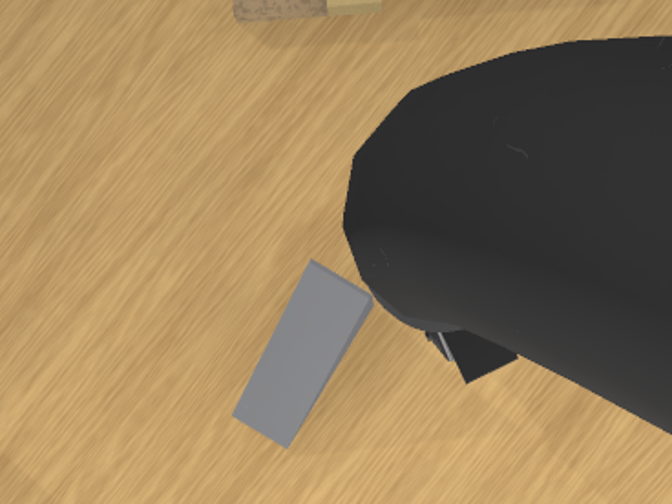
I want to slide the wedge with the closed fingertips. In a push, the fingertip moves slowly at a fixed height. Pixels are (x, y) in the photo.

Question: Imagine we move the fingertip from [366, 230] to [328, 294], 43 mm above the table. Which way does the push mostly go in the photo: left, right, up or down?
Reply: down

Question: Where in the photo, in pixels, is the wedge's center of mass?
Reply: [313, 336]

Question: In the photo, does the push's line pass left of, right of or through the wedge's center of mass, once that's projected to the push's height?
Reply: Through it

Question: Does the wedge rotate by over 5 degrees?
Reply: No.
